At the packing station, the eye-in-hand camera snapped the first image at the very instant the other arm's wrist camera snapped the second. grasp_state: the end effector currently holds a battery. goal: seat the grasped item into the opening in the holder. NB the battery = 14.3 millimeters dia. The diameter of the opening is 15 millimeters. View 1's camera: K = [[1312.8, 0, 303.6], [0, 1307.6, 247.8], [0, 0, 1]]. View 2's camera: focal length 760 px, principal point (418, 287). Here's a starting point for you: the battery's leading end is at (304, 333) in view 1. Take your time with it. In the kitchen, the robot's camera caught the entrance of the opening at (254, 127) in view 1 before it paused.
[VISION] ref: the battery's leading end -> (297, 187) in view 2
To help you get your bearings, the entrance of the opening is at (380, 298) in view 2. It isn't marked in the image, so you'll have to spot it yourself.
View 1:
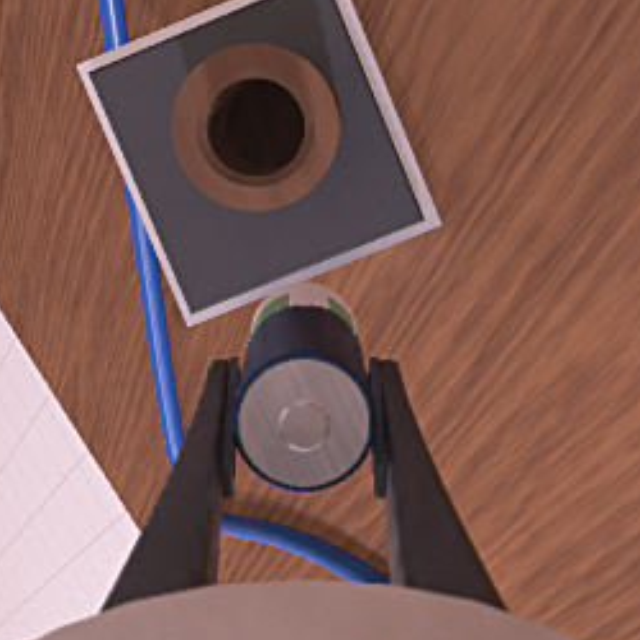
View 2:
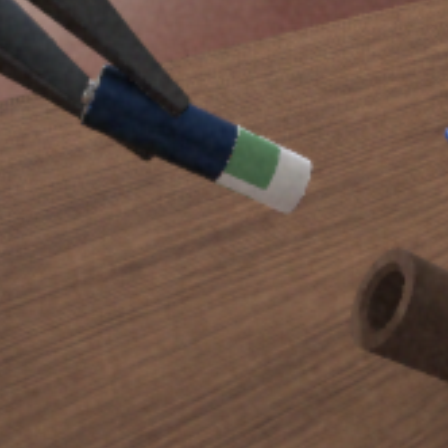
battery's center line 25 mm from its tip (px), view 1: (304, 371)
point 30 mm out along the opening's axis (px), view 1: (236, 132)
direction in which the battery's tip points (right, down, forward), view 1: [0.00, -0.11, 0.99]
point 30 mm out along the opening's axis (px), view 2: (267, 249)
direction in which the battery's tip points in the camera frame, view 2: [0.81, 0.34, 0.49]
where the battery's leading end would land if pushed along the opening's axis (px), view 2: (366, 221)
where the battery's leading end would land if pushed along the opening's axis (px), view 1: (309, 308)
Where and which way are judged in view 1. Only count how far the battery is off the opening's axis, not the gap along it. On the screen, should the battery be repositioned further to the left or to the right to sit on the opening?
It should be repositioned further to the left.
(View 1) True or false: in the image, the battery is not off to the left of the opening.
True
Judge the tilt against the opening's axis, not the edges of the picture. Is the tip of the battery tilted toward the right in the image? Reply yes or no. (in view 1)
no
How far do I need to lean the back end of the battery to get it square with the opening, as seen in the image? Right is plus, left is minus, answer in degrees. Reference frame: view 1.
-2°
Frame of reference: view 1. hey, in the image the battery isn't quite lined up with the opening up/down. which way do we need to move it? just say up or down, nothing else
up
